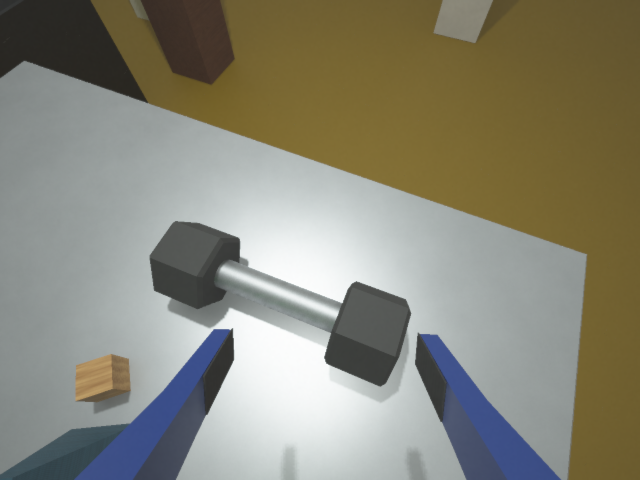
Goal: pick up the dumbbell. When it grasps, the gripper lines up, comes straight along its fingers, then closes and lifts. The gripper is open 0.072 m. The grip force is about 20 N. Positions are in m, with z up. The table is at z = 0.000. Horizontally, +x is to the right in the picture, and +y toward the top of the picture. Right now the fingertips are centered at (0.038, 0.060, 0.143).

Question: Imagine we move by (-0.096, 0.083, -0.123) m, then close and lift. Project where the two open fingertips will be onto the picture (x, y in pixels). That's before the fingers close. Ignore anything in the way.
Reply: (168, 270) and (252, 272)

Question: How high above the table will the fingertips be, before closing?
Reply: 0.020 m

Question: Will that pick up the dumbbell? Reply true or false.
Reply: false
